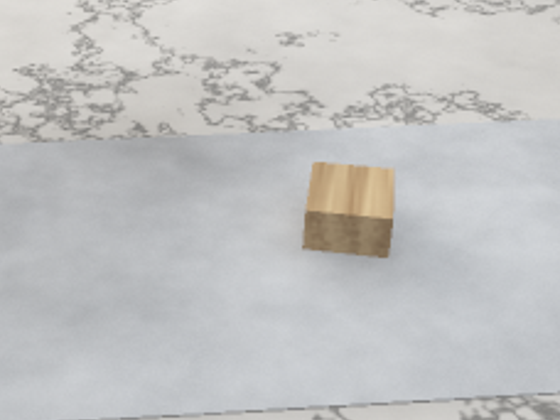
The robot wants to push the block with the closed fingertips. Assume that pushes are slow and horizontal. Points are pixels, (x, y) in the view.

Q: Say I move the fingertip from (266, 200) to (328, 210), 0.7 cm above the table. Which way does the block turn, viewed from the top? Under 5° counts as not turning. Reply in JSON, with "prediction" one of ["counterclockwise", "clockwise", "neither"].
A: {"prediction": "neither"}

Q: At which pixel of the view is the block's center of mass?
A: (349, 208)

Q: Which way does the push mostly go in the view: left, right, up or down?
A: right
